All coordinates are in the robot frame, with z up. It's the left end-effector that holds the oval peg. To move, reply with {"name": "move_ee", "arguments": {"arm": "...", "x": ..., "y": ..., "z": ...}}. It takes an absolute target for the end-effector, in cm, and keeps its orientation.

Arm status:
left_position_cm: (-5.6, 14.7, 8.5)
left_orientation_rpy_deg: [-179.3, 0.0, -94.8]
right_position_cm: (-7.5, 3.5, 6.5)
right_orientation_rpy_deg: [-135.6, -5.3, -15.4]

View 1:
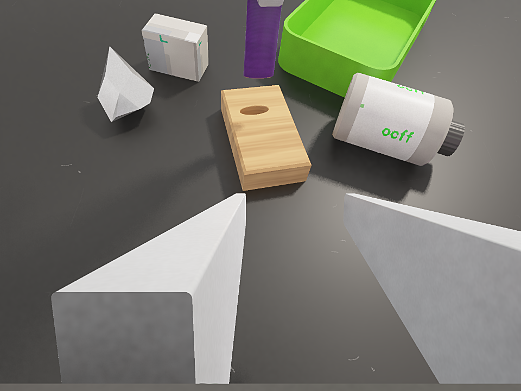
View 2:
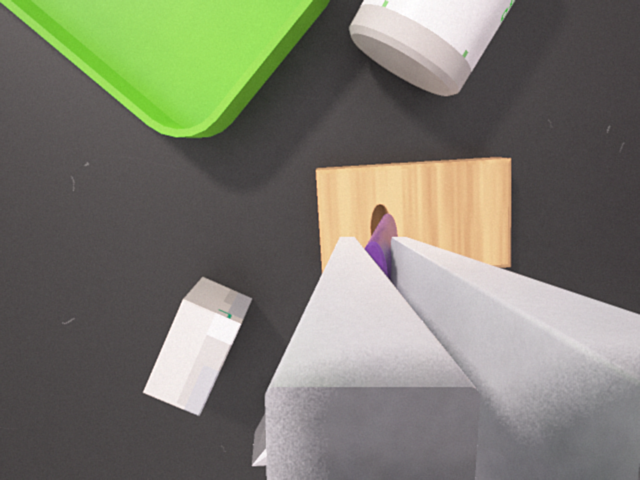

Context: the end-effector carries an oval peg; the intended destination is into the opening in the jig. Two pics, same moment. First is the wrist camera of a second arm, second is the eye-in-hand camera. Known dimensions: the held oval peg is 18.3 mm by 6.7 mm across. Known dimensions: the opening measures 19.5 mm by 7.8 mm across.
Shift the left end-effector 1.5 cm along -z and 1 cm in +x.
{"name": "move_ee", "arguments": {"arm": "left", "x": -4.6, "y": 14.7, "z": 7.0}}
